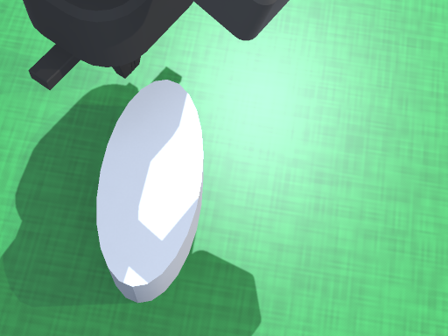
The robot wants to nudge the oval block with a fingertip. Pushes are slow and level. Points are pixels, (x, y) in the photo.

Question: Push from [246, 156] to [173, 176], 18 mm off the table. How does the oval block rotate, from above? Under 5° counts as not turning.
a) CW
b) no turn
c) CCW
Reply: b
